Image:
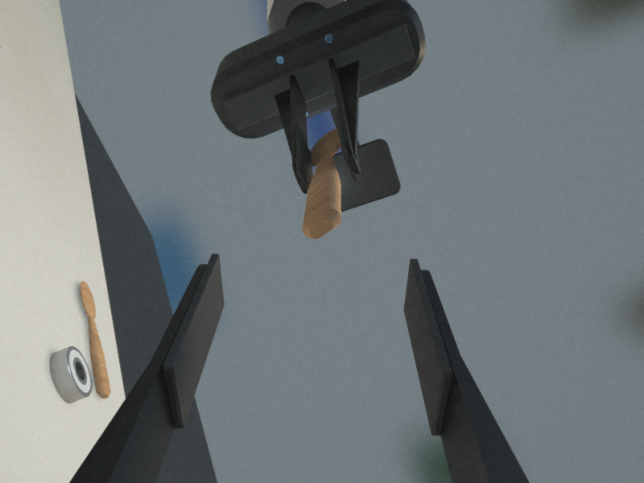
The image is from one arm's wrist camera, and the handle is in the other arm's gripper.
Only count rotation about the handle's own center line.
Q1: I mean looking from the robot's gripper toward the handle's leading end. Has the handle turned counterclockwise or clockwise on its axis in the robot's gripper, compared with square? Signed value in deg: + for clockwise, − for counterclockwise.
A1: 16
